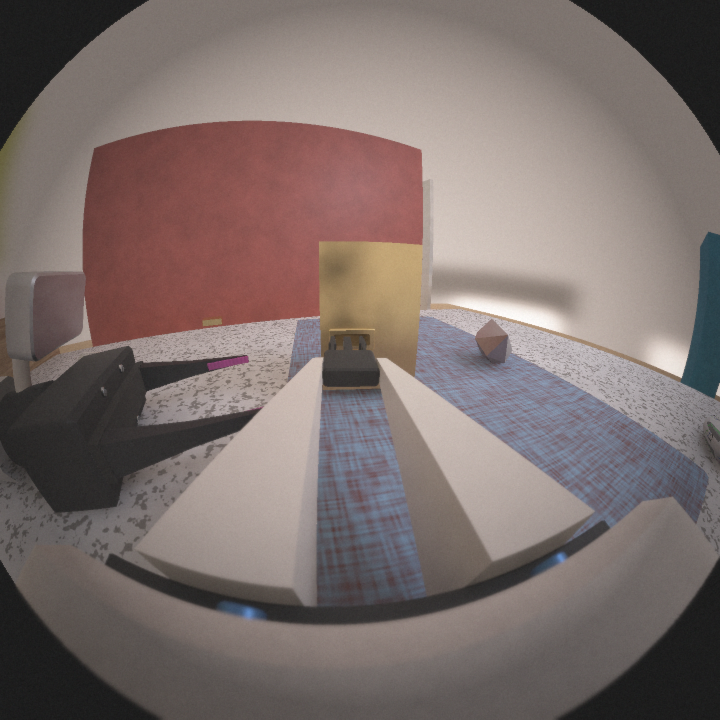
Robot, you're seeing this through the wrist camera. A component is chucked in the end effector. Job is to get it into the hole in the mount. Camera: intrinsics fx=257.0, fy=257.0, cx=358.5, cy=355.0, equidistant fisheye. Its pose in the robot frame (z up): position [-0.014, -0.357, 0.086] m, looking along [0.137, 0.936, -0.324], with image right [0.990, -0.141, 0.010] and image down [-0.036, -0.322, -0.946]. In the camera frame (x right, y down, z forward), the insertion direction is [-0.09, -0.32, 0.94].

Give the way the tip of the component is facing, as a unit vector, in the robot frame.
[0.06, 1.00, 0.06]
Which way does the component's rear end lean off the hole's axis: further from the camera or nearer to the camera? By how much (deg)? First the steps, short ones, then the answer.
Tip at (346, 341)
50 mm back along its center line: (351, 378)
If it were straight, that would be at (351, 371)
The difference has a component of 6.3 px further from the camera
At about 2.08 px/mm, that's 6.3 / 2.08 = 3.0 mm
Its rear end leans asin(3.0 / 50) = 3° that way, so its tip points nearer to the camera
Final answer: 3° further
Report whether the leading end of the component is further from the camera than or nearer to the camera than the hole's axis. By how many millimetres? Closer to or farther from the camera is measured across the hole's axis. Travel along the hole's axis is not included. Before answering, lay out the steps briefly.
Tip at (346, 341), hole at (352, 340)
Gap along the axis ≈ 2.5 mm
Pushed straight in, it lands at (346, 339)
Its miss has a component of 1.1 px nearer to the camera
Scale that way ≈ 1.52 px/mm
Offset = 1.1 / 1.52 = 0.7 mm
Final answer: 0.7 mm nearer
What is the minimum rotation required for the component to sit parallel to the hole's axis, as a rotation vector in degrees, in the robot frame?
[-4, 0, 0]
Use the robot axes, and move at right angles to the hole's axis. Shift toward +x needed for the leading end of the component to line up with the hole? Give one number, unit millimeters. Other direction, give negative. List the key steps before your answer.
Move to the right ≈ 3.4 mm, along [0.98, -0.05, 0.18]
Move further from the camera ≈ 0.7 mm, along [0.18, -0.01, -0.98]
x: 3.4 × 0.98 + 0.7 × 0.18 = 3.5 mm
Final answer: 3.5
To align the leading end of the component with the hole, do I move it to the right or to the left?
Right
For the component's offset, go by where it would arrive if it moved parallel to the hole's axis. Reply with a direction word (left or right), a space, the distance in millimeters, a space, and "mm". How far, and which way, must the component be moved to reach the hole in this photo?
right 3.4 mm
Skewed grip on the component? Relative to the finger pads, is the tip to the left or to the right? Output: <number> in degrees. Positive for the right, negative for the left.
0
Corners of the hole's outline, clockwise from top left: (333, 334), (370, 333), (369, 345), (333, 346)
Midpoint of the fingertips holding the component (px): (349, 361)
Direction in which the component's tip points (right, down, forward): [-0.08, -0.38, 0.92]
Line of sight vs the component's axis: 19°
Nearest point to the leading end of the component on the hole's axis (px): (352, 341)
